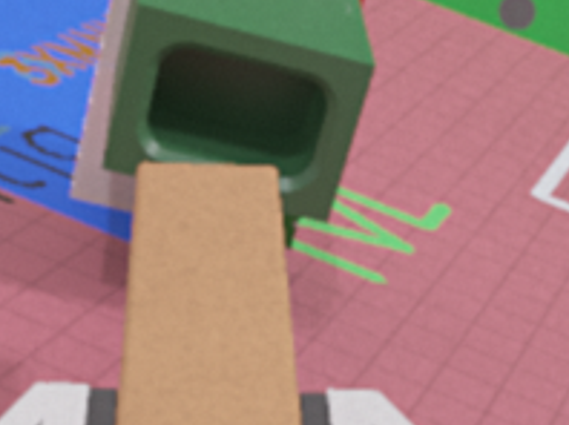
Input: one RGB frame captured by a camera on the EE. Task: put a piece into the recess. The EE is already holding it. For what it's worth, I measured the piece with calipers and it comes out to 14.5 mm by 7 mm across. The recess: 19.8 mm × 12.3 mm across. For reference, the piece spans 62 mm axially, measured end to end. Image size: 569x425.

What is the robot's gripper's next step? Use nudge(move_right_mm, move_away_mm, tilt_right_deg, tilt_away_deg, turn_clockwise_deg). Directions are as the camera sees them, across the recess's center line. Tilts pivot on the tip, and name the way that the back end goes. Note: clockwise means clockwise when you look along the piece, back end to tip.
nudge(3.5, -1.4, 0, 0, 13)
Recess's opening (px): [237, 118]
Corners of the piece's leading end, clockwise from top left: [137, 162], [277, 166], [274, 229], [137, 225]
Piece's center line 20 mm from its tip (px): [207, 280]
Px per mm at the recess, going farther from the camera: 8.5
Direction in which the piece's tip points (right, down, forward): [-0.06, -0.57, 0.82]
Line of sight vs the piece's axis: 23.0°
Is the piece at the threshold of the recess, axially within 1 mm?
No
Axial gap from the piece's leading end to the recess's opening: 18.8 mm
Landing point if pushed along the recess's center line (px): [206, 130]
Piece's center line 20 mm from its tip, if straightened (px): [207, 280]
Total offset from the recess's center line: 3.8 mm
